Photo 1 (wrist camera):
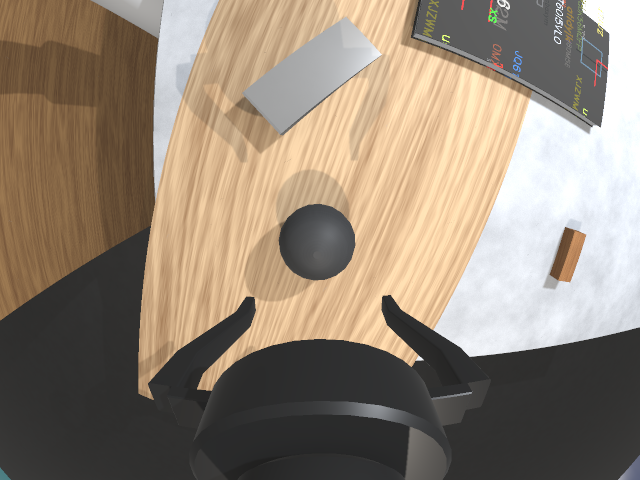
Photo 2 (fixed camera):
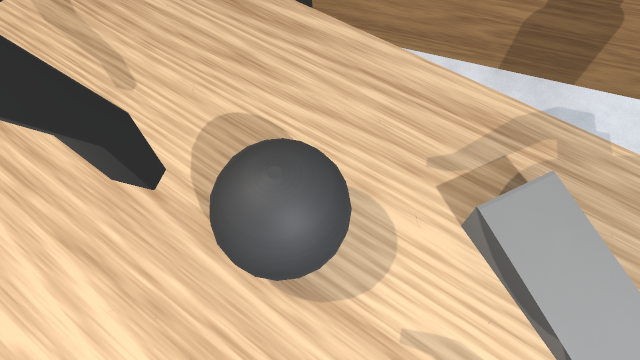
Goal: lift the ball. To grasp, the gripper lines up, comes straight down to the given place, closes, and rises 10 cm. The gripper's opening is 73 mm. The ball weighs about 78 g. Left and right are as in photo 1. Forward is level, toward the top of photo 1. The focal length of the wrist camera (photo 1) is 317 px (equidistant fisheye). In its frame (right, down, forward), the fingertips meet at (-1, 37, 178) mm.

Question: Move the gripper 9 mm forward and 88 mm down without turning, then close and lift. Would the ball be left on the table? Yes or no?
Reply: No

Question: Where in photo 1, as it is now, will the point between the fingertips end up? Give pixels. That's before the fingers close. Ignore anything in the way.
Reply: (317, 242)

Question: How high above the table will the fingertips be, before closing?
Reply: 33 mm

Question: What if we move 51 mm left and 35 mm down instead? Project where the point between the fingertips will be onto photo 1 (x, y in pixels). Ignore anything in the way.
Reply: (243, 279)
